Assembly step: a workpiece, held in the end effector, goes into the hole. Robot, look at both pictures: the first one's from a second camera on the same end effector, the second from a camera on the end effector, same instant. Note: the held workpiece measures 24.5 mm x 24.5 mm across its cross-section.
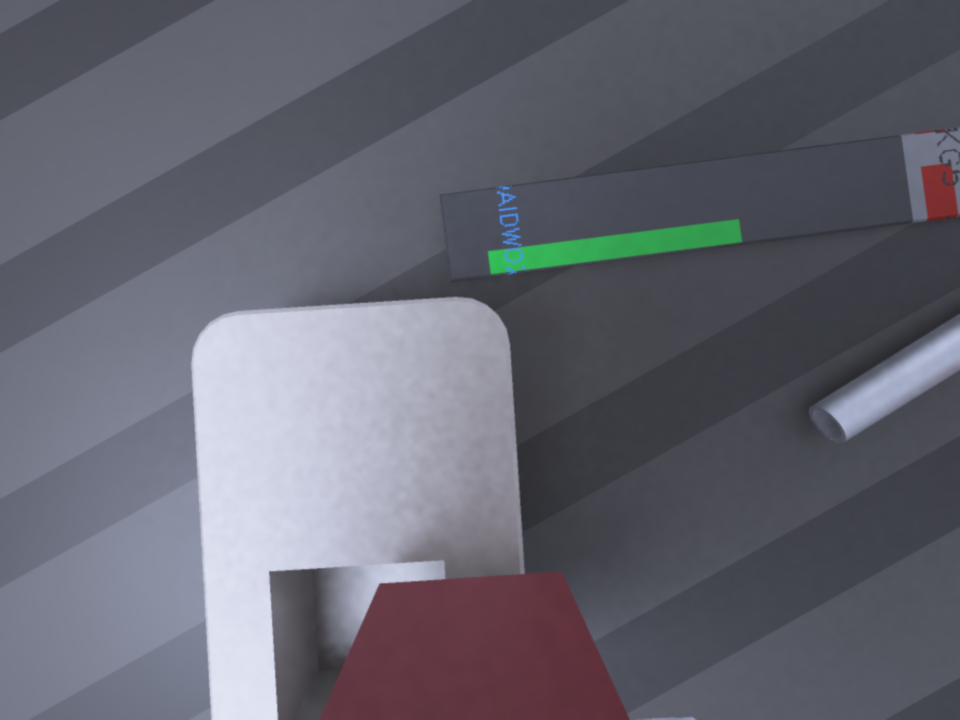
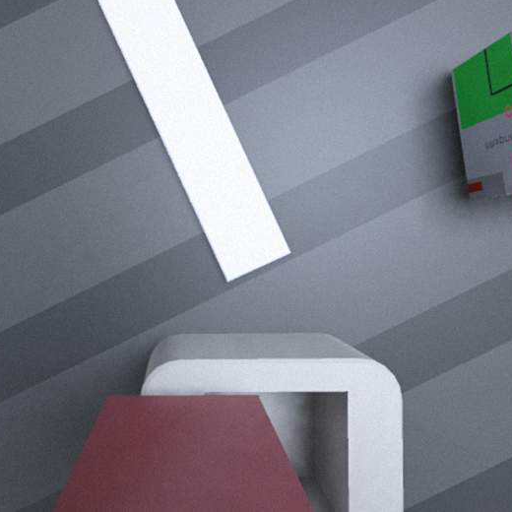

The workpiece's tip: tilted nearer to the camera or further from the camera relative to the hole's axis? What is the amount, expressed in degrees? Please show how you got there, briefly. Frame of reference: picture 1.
If it were straight, the workpiece would be seen about 30° from end-on
It's seen about 29° from end-on
Its tail end leans 30 - 29 = 1° nearer to the camera, so its tip points further from the camera
Answer: Further, 1 degree

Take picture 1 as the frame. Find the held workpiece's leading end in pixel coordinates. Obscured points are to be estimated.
(476, 666)

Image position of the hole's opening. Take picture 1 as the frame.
(361, 654)

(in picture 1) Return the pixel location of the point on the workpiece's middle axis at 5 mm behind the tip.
(476, 688)

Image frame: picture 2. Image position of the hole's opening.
(276, 463)

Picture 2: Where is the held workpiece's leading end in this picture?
(183, 466)

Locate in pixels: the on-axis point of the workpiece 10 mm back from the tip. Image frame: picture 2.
(183, 503)

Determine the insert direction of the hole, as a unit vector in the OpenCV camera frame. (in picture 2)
[0.01, 0.00, 1.00]

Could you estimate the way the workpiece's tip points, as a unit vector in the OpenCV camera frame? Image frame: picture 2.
[0.01, -0.02, 1.00]

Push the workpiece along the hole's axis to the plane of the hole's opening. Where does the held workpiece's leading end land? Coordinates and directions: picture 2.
(183, 457)

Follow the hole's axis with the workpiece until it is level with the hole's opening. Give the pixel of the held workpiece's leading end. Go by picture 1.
(476, 654)

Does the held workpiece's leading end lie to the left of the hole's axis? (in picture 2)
Yes

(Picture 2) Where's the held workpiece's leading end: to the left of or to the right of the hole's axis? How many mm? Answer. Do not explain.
Left, 15.4 mm

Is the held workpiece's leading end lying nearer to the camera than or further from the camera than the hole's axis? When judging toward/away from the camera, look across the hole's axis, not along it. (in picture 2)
Nearer

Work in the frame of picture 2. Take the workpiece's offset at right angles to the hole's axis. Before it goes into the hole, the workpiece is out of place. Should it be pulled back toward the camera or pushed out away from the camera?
Pushed out
